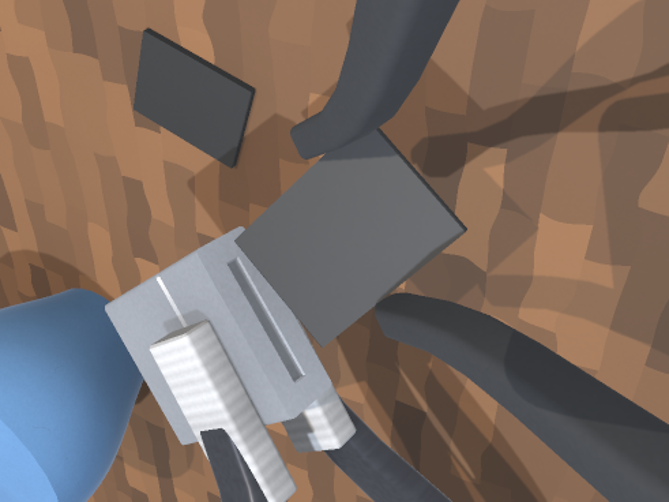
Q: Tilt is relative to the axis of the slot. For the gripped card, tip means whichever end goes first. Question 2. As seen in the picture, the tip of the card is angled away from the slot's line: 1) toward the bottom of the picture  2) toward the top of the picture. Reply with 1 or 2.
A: 1
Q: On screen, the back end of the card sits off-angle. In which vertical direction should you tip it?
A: Down
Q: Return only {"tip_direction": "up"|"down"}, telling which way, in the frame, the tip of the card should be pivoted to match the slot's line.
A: {"tip_direction": "up"}
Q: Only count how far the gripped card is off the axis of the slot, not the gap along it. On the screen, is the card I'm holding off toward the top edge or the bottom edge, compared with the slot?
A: top
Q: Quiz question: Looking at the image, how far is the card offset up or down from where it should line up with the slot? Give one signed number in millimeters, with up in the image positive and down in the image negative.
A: +3.5 mm
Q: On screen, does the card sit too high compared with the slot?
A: Yes
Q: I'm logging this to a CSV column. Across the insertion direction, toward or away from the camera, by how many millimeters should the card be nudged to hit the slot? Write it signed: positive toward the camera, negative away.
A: -0.7
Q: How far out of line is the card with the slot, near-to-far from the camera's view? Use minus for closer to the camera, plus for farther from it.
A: -0.7 mm
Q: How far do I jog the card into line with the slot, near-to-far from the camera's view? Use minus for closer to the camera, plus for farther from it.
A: +0.7 mm
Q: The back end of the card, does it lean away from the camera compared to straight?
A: Yes
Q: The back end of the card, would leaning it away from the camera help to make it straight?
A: No
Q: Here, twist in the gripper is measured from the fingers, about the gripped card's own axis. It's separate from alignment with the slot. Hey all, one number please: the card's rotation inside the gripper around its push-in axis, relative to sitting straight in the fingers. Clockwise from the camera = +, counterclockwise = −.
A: 6°
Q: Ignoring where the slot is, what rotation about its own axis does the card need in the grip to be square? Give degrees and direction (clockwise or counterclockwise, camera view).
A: 6° counterclockwise
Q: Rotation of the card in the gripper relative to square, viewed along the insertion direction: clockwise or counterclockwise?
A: Clockwise
